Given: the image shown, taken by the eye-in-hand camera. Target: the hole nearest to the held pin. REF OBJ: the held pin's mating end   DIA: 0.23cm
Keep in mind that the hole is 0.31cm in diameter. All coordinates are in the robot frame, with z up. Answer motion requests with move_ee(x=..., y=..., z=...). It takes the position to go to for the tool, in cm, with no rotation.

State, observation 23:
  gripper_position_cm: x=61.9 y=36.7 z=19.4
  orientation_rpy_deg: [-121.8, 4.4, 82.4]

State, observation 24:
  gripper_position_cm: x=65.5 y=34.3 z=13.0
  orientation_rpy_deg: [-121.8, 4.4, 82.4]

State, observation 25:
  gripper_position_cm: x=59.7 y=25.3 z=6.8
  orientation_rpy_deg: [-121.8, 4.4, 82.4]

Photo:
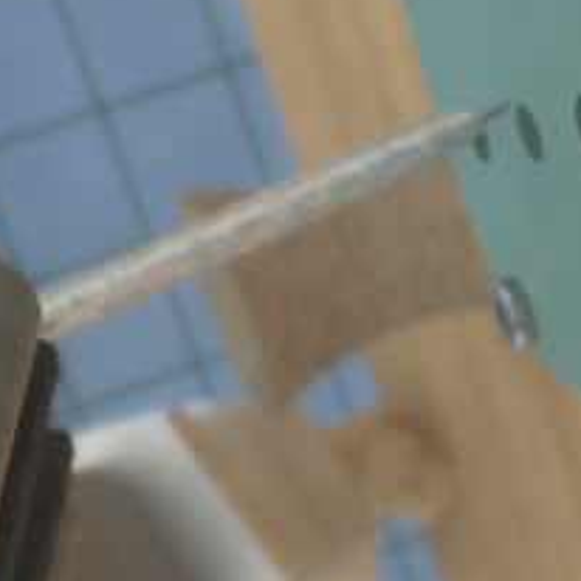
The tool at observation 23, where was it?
x=61.9 y=36.7 z=19.4
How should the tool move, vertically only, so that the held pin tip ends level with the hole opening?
move_ee(x=59.7, y=25.3, z=6.8)
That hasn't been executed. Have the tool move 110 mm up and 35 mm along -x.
move_ee(x=56.2, y=25.3, z=17.8)
